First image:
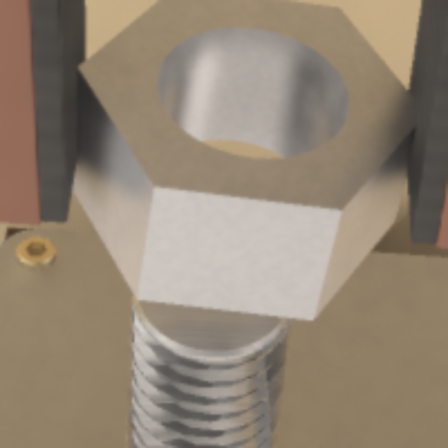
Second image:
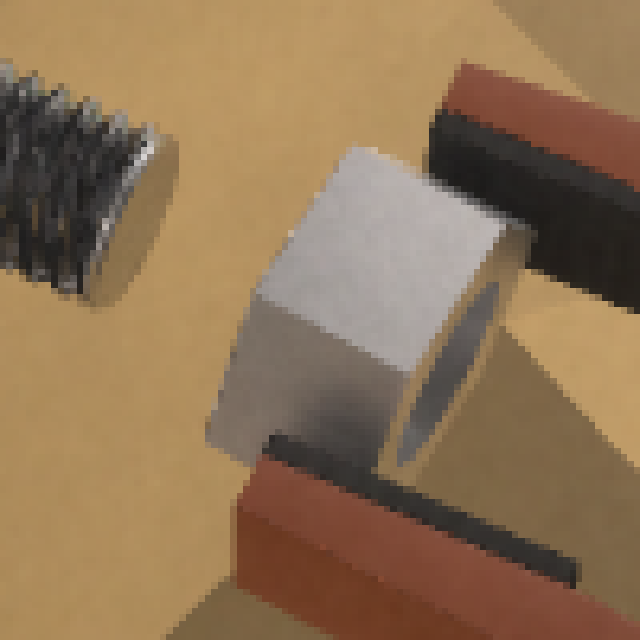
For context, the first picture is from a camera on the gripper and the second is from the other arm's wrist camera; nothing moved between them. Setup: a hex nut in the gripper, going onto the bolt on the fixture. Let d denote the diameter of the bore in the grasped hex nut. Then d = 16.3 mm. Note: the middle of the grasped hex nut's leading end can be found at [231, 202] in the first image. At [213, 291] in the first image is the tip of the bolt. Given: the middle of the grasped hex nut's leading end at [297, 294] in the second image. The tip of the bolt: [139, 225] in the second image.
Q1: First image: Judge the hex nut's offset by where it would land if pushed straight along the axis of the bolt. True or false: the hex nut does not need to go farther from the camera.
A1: False

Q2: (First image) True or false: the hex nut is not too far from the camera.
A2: True

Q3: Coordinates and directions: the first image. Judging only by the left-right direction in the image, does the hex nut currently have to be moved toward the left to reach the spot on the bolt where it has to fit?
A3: Yes

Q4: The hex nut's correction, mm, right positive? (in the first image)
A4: -1 mm

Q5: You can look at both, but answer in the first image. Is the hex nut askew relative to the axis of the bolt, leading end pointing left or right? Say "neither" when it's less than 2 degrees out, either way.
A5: left

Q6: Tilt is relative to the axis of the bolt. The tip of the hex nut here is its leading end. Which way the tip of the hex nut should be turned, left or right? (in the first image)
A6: It should be turned to the right.

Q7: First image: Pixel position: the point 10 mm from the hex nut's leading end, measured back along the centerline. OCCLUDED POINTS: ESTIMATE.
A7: [247, 121]

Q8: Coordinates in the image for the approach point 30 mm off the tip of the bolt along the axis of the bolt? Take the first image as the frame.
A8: [232, 53]

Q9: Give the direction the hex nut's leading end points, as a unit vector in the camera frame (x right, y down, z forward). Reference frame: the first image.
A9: [-0.16, 0.75, 0.64]

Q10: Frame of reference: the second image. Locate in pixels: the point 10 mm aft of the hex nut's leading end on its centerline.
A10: [408, 352]

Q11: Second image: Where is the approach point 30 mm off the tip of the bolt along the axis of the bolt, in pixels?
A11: [479, 375]

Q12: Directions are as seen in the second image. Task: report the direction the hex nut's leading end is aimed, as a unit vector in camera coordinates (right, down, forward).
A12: [-0.87, -0.46, 0.17]

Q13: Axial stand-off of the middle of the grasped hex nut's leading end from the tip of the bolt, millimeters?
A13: 14 mm

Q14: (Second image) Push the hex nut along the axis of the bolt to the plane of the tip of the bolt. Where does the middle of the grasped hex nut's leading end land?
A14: [133, 221]

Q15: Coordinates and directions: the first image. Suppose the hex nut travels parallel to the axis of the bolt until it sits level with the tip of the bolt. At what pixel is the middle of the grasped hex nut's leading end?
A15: [222, 309]

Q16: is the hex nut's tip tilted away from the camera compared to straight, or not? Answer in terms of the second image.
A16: yes

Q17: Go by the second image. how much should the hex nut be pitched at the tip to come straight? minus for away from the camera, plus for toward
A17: +2°
